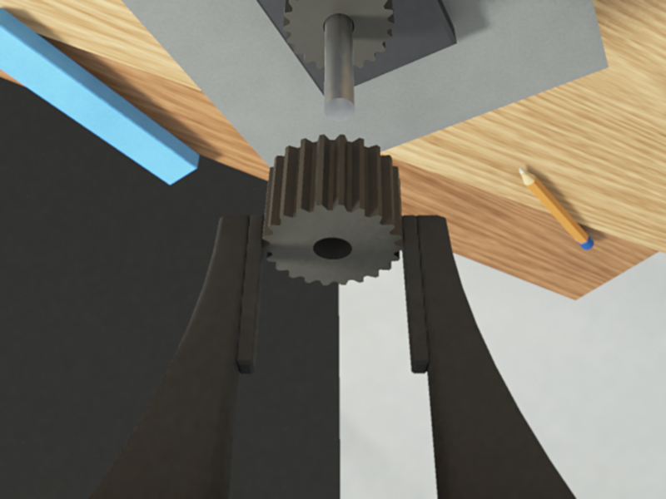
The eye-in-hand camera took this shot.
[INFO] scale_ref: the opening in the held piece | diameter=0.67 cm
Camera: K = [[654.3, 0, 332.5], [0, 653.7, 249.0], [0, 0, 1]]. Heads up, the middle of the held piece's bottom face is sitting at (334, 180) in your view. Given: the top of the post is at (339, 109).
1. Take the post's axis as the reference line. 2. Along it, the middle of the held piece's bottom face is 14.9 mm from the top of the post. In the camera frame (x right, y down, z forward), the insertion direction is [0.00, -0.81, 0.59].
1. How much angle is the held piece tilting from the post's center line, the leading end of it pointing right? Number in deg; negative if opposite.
1
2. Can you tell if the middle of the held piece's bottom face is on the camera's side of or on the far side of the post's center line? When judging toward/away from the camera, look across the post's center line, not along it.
far side
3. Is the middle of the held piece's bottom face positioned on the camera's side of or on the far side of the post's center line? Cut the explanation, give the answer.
far side
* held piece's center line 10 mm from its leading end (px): (333, 224)
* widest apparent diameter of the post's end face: 31 px
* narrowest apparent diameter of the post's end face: 23 px
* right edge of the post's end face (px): (354, 109)
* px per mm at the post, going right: 5.2
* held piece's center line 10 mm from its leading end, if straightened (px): (334, 223)
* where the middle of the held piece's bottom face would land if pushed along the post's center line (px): (334, 124)
